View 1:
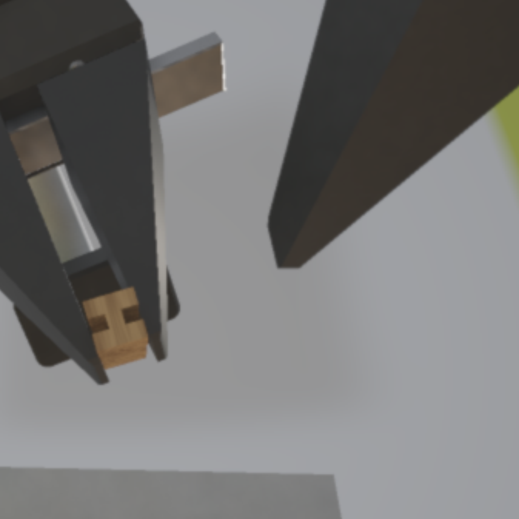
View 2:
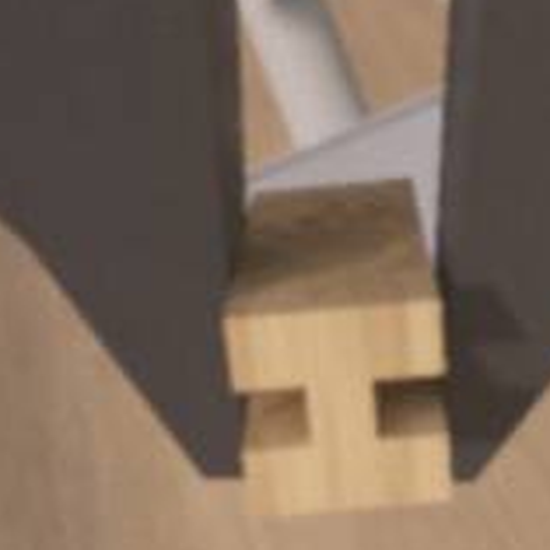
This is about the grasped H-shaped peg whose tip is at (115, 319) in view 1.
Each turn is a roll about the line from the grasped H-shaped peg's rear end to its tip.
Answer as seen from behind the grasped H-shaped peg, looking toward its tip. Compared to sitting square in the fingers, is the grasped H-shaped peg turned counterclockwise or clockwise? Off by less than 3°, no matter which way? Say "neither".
counterclockwise

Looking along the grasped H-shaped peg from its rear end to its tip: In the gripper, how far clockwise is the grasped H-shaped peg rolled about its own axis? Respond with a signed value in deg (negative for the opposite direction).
-6
